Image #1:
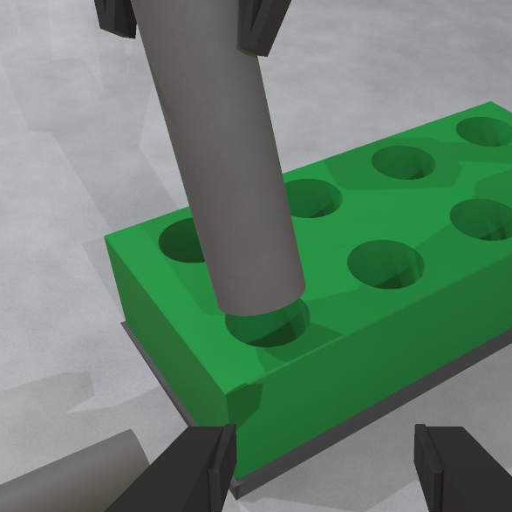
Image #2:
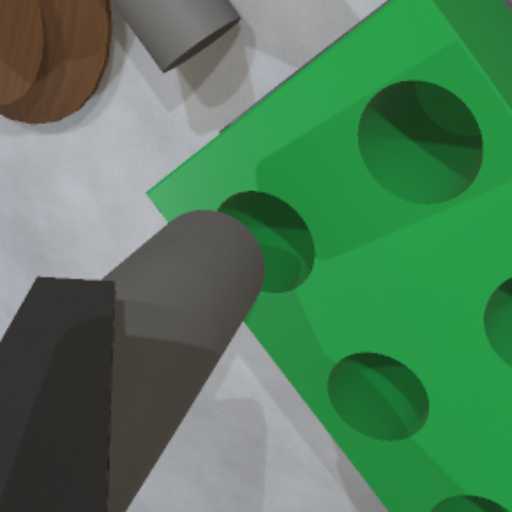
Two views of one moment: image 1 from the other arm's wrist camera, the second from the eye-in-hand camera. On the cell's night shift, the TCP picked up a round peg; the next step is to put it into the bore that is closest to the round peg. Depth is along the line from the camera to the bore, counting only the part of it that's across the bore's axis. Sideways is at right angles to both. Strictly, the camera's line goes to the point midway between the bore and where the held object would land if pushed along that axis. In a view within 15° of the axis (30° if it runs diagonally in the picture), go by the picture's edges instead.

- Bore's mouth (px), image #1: (267, 316)
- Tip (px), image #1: (261, 294)
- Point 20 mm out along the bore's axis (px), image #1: (265, 271)
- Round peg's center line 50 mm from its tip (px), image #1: (222, 134)
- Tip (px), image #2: (207, 266)
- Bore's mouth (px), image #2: (262, 243)
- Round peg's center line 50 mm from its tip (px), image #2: (140, 344)
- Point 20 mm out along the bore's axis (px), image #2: (225, 280)
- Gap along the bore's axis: 16.3 mm
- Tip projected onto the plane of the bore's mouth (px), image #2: (238, 237)
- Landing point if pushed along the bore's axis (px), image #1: (263, 330)
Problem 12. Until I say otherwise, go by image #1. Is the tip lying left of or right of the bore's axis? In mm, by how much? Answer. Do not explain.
Left, 1.5 mm
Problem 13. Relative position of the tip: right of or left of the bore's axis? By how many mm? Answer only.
Left, 1.5 mm
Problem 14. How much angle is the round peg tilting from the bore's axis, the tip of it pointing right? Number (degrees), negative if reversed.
10
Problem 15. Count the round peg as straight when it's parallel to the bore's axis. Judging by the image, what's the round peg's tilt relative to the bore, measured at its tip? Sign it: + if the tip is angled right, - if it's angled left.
10°
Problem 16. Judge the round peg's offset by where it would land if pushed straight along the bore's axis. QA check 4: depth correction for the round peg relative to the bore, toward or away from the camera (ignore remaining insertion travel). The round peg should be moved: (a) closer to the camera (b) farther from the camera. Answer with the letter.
b
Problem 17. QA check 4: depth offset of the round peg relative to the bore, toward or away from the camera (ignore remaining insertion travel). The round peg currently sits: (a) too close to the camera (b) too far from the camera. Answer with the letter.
a
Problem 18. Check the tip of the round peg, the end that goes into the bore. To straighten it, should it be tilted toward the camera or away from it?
Away from it
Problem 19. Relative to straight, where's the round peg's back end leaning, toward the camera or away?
It's leaning away from the camera.
